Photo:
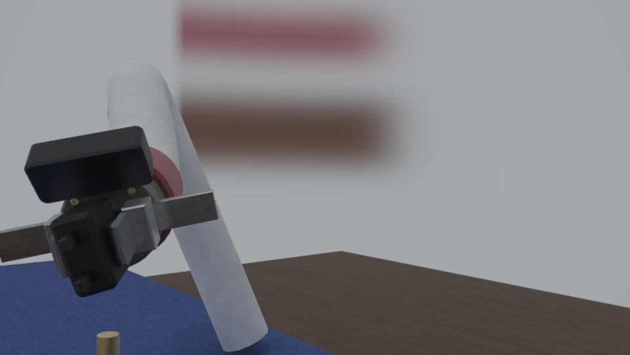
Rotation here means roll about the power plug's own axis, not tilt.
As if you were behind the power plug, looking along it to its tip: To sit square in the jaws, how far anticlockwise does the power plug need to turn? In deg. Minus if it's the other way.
+6

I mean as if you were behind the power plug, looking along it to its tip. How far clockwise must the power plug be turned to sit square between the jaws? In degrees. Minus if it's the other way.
-6

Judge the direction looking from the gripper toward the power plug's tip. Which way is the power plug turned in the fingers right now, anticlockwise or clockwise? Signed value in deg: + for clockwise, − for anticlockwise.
+6
